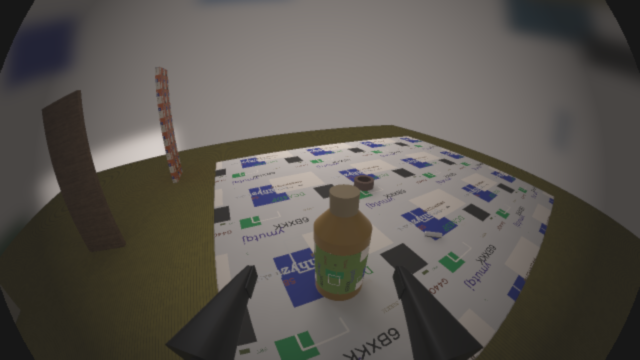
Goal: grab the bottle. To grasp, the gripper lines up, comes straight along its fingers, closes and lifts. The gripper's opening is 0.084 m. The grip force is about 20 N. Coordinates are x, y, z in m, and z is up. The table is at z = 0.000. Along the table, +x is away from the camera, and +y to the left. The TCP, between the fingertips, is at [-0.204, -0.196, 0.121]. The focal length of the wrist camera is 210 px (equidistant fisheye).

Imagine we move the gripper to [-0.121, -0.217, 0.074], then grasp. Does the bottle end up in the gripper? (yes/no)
yes

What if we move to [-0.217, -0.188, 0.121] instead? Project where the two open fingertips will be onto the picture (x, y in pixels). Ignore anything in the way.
[238, 285] and [386, 289]

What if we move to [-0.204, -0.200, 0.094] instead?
[270, 295] and [390, 295]

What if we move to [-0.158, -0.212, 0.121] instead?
[289, 226] and [396, 225]

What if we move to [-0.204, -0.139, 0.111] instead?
[186, 269] and [300, 284]

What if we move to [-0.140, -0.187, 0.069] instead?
[271, 255] and [356, 257]

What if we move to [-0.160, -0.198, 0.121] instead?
[272, 228] and [380, 228]

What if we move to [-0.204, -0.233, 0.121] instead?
[316, 272] and [444, 263]
